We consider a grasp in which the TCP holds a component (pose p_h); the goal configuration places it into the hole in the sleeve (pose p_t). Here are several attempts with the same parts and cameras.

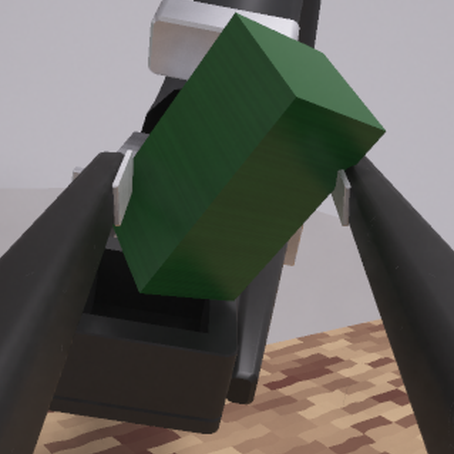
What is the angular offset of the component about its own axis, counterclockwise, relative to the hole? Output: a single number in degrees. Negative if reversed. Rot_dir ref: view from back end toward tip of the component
+32
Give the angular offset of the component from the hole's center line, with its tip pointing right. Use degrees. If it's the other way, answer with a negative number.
-23
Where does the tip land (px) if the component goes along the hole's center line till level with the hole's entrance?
(162, 284)
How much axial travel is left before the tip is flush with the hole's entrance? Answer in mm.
9 mm

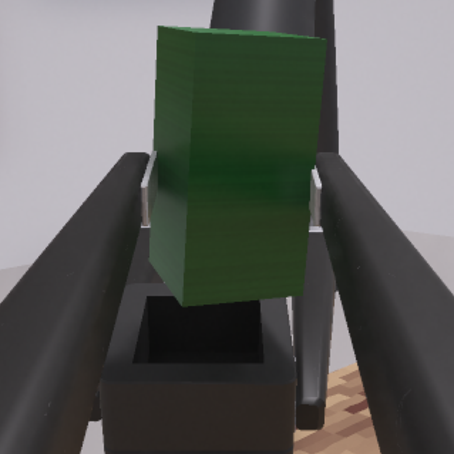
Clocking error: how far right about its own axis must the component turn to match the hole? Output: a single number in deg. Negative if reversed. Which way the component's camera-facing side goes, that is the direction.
-20
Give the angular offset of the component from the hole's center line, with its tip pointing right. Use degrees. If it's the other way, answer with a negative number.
-4
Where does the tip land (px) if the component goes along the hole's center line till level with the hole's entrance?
(222, 328)
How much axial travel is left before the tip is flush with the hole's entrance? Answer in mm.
14 mm

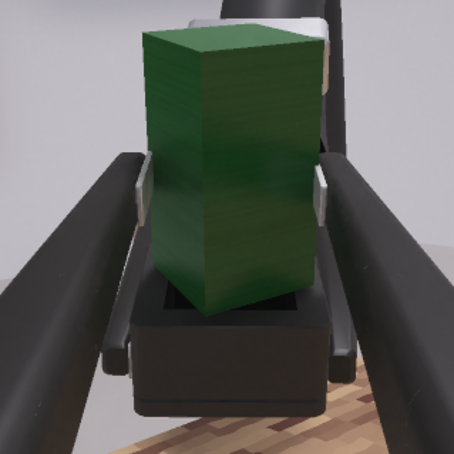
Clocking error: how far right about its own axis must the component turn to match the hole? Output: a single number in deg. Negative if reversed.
-29
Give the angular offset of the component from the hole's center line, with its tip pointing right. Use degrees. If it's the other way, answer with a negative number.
0
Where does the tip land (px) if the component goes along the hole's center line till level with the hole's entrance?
(231, 277)
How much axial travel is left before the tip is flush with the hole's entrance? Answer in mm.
1 mm

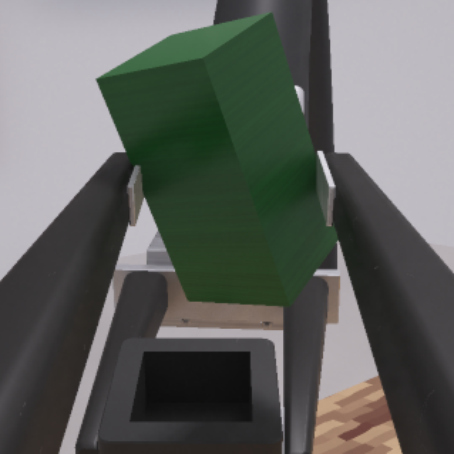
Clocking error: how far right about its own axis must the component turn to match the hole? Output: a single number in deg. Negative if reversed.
+32
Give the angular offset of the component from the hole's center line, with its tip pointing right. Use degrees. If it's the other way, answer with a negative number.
+19
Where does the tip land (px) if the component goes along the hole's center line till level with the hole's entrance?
(262, 386)
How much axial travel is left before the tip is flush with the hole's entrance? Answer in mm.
34 mm

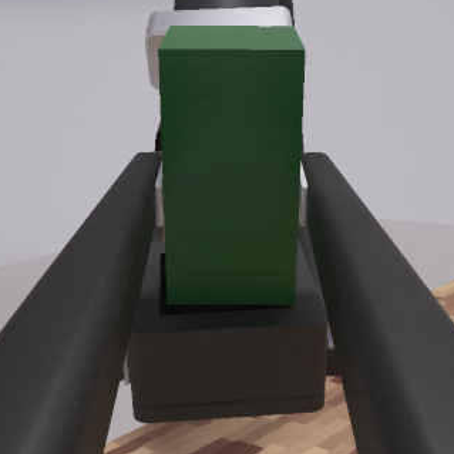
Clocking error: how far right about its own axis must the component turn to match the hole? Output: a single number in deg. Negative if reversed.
+5
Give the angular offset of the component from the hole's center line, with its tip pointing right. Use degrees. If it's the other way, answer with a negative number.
-1
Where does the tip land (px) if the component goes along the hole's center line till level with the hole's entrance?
(231, 275)
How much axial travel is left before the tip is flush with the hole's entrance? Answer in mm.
1 mm
